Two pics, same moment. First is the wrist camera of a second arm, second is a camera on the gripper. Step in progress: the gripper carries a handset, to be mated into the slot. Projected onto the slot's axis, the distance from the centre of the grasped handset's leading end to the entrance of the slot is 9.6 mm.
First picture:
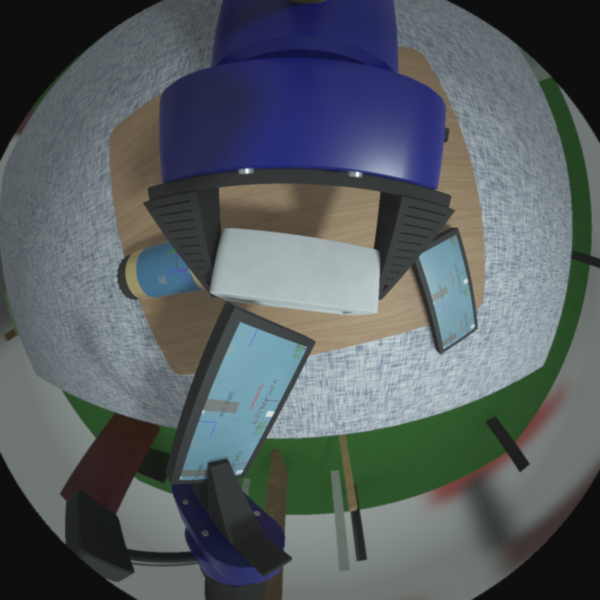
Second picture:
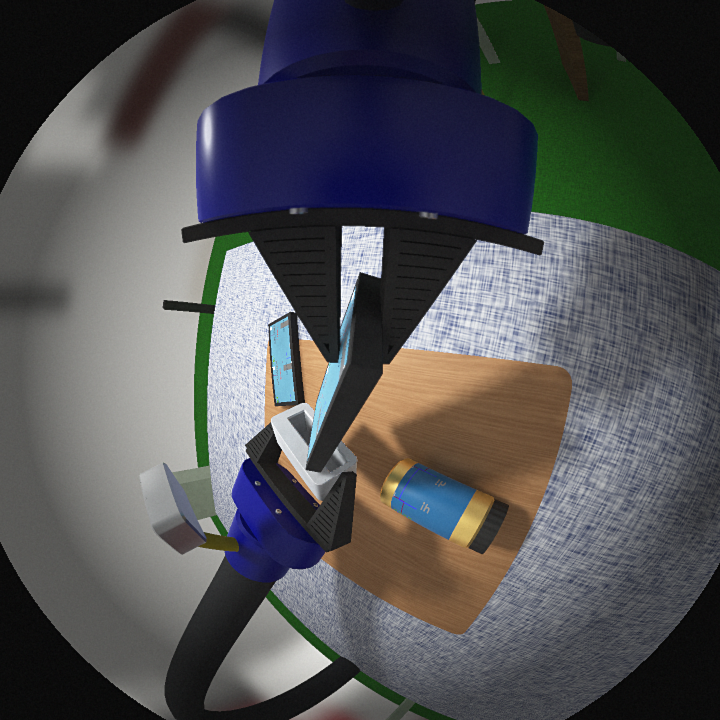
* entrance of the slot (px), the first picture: [288, 306]
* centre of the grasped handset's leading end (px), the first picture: [276, 324]
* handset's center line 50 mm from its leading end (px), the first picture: [238, 406]
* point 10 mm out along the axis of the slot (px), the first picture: [286, 325]
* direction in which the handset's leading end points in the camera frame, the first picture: [0.44, -0.90, 0.07]
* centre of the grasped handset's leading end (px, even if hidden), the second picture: [317, 435]
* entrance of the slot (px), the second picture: [315, 438]
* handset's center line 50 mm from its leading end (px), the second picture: [331, 400]
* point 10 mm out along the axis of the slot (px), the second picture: [314, 430]
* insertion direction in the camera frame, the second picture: [-0.06, 0.80, 0.60]
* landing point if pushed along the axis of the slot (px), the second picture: [318, 442]
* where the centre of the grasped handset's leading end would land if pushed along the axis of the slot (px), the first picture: [279, 304]
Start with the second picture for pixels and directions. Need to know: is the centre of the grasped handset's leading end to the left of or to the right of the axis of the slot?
right
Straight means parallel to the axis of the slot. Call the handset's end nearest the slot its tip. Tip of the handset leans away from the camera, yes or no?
Yes
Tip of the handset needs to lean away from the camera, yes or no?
No
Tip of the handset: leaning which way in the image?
Left
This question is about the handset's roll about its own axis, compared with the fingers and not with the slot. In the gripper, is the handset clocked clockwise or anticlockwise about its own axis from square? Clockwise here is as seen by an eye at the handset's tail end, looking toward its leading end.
clockwise
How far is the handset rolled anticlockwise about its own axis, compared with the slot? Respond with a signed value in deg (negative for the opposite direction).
-39.9
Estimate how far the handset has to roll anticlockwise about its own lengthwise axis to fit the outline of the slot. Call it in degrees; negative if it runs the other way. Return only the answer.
39.9
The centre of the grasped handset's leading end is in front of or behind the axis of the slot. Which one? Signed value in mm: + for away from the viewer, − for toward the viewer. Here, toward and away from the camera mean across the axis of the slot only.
-4.5
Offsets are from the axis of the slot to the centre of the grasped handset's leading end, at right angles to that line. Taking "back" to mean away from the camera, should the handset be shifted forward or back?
back
